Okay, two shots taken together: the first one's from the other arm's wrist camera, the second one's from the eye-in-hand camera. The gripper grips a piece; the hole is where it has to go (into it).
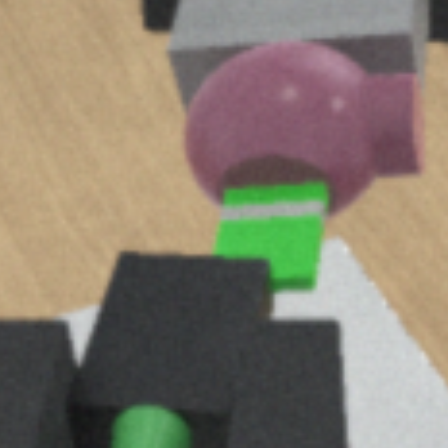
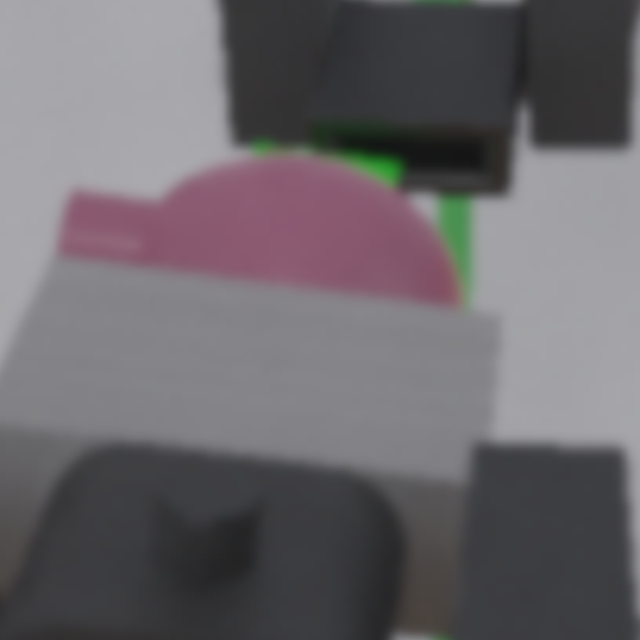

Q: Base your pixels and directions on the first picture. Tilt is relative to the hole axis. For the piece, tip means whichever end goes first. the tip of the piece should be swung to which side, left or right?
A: left
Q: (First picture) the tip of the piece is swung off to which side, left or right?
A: right
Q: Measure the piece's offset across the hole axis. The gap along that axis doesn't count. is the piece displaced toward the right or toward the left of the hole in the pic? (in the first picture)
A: toward the right
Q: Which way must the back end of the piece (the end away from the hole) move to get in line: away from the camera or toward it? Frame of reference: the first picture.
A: Away from the camera
